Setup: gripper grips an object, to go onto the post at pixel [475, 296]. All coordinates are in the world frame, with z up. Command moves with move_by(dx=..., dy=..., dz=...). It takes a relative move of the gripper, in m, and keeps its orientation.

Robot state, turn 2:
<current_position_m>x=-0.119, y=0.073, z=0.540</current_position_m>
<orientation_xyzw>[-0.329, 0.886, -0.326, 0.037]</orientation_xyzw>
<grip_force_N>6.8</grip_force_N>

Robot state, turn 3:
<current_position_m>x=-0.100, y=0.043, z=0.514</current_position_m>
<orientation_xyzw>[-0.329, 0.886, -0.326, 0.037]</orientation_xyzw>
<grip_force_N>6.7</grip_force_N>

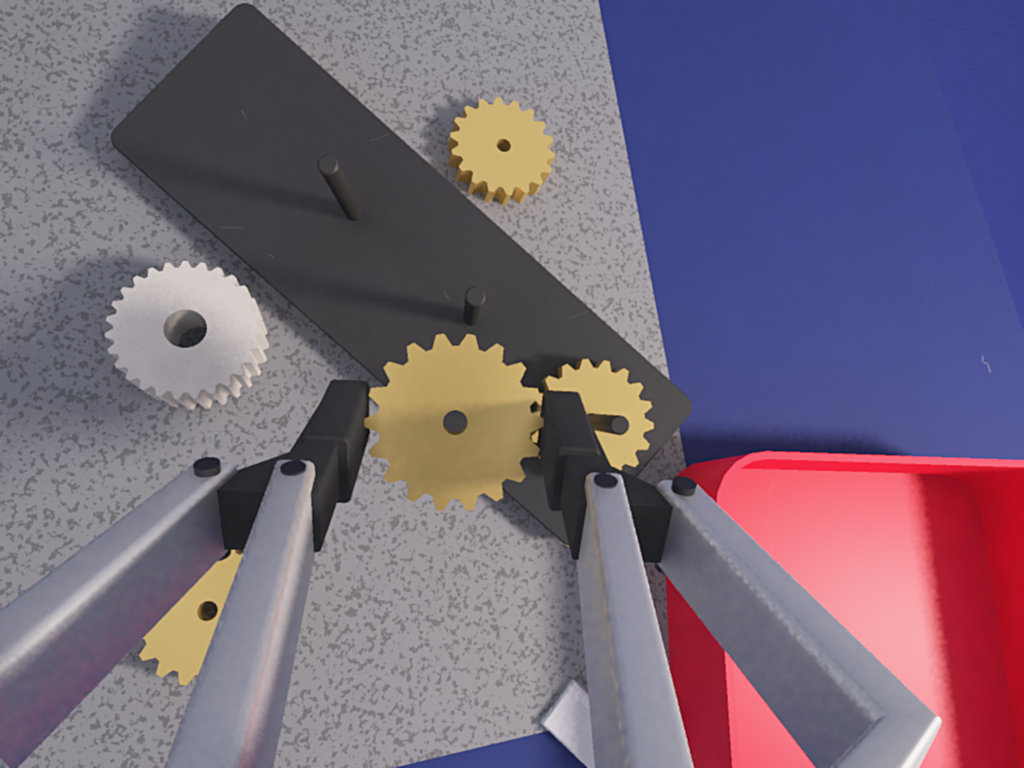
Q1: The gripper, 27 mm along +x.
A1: move_by(dx=0.027, dy=0.000, dz=0.000)

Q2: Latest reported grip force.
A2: 6.7 N

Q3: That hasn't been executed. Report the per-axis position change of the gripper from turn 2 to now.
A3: x=0.019, y=-0.030, z=-0.026
